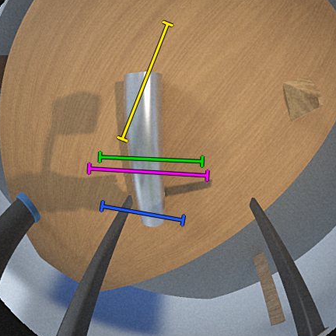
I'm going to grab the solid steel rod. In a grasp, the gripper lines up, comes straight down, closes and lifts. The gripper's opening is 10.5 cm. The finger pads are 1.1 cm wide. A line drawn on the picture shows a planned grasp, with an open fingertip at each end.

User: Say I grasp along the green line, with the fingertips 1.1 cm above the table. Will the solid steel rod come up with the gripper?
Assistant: Yes
